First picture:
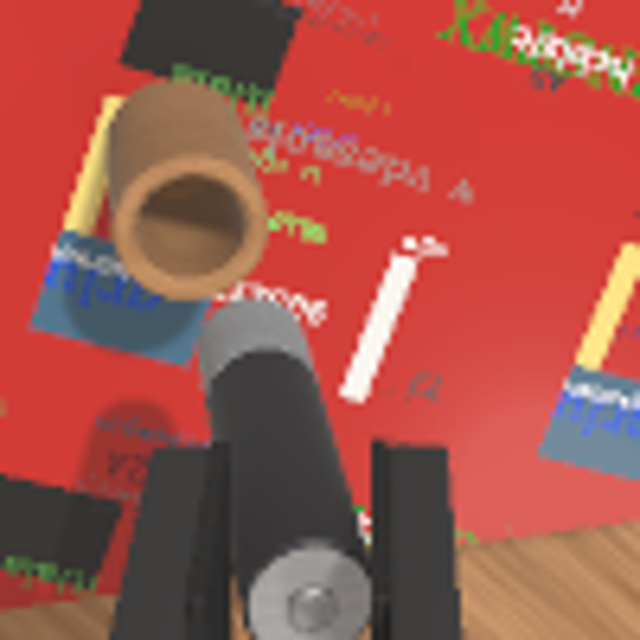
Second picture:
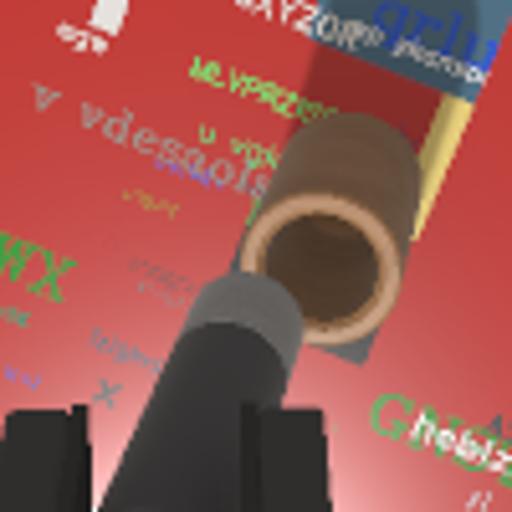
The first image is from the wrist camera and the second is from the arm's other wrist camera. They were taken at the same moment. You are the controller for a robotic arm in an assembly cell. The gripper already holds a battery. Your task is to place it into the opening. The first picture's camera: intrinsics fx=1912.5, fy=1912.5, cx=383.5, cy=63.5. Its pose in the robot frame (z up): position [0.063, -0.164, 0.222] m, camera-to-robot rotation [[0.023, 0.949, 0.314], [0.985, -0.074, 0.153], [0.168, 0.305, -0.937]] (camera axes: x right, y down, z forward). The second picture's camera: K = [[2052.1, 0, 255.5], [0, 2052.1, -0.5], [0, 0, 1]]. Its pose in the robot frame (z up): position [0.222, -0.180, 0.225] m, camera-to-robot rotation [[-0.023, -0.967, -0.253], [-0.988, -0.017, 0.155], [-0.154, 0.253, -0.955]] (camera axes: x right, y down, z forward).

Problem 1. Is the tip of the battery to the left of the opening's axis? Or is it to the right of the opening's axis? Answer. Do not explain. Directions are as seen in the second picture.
Left
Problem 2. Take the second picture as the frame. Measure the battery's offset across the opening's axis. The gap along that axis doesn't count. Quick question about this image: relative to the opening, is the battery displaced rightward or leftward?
It's displaced leftward.
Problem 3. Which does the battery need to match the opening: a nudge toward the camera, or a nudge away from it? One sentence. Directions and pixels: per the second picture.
It needs a nudge away from the camera.
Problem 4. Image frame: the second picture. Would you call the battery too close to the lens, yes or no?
Yes
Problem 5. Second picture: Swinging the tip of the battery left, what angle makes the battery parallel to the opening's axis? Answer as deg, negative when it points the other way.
0.0
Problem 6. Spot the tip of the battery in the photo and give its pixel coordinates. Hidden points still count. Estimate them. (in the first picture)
[250, 344]
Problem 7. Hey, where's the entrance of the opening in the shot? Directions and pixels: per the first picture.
[191, 230]
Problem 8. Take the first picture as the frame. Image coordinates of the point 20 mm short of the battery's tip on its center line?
[274, 446]
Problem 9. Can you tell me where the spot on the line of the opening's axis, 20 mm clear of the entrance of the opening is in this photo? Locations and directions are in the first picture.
[206, 311]
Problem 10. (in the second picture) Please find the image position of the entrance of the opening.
[320, 270]
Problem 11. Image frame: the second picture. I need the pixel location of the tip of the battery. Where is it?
[247, 324]
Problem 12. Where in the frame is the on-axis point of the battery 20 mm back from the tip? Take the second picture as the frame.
[208, 423]
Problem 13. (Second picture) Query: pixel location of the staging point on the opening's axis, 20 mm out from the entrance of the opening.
[293, 353]
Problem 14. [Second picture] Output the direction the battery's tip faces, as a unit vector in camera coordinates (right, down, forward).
[0.15, -0.25, 0.96]
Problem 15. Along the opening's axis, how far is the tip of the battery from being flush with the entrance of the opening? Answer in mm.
21 mm
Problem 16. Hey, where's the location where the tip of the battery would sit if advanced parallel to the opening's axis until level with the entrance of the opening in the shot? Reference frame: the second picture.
[280, 238]
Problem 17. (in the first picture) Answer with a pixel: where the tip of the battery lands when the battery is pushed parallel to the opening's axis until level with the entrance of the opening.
[230, 256]
